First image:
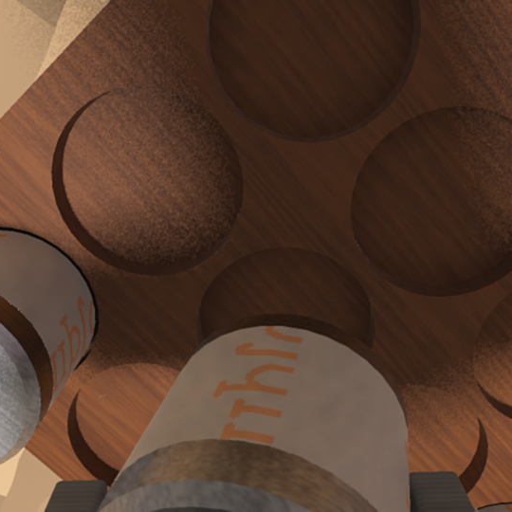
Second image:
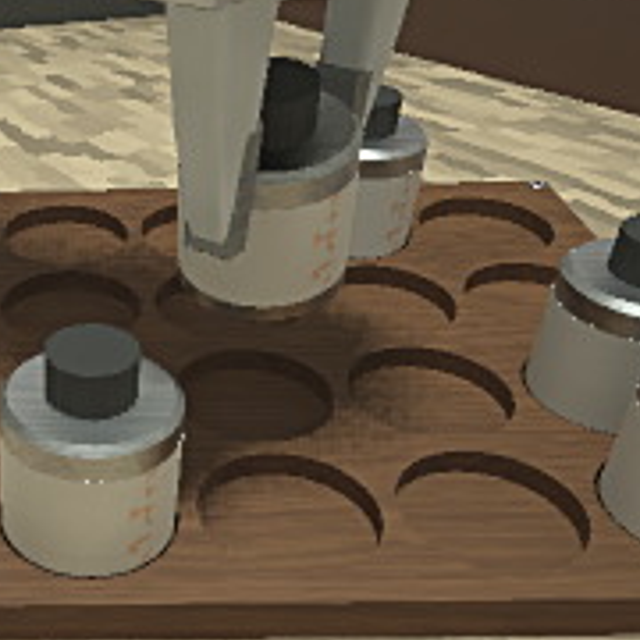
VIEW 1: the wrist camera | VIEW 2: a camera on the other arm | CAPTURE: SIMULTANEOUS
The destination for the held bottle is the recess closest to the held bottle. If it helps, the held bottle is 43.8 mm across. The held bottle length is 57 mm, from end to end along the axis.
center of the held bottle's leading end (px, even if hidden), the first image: (290, 409)
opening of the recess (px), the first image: (284, 331)
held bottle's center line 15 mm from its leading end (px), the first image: (275, 462)
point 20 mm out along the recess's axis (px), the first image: (285, 372)
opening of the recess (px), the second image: (253, 393)
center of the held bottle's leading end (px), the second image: (260, 273)
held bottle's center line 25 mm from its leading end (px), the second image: (265, 195)
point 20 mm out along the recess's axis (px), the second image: (261, 335)
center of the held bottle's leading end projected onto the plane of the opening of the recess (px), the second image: (244, 388)
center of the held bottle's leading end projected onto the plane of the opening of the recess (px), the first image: (287, 320)

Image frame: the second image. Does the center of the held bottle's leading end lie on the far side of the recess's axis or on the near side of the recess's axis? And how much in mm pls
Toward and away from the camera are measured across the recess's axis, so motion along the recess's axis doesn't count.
2.0 mm to the far side

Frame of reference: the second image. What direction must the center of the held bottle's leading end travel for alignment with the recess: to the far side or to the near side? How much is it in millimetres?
2.0 mm to the near side

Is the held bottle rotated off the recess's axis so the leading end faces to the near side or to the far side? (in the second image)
far side

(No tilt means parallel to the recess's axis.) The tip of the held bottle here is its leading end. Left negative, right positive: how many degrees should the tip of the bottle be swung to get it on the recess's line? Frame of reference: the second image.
-3°

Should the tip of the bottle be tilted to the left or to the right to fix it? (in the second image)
The tip should be tilted to the left.

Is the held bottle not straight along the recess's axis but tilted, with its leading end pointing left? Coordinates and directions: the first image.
no

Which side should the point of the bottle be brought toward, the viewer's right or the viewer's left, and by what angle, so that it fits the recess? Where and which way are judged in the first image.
The viewer's left, 10°
